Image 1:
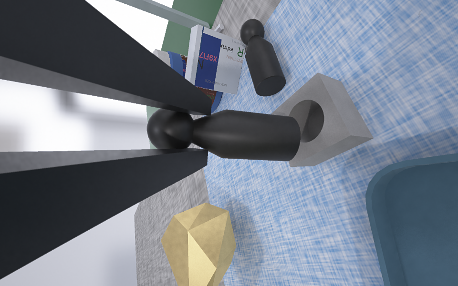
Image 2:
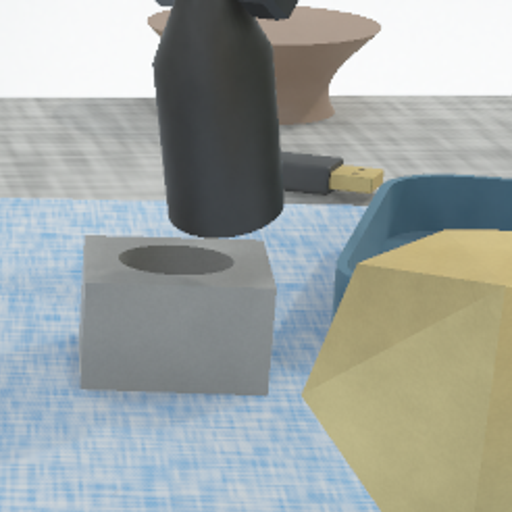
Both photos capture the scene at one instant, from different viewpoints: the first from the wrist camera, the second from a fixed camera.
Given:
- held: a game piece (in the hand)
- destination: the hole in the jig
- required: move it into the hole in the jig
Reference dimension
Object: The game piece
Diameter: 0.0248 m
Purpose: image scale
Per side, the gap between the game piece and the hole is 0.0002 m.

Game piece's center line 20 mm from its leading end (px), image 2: (218, 127)
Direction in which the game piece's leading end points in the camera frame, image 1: [0.96, 0.06, 0.26]
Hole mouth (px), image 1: (304, 121)
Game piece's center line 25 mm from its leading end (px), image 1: (245, 135)
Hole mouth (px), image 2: (176, 259)
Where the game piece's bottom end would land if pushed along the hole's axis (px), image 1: (302, 140)
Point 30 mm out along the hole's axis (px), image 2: (185, 124)
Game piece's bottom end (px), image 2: (226, 210)
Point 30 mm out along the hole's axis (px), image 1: (266, 115)

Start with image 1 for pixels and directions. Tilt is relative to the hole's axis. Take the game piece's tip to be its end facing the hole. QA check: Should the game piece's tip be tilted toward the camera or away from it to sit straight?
The tip should be tilted 18° away from the camera.

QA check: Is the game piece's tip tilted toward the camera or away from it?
The tip is tilted 18° toward the camera.
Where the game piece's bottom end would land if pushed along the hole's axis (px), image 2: (221, 267)
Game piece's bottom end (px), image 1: (287, 139)

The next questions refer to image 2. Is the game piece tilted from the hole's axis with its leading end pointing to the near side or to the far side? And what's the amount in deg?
Far side, 16°

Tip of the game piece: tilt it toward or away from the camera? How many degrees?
Toward, 16°
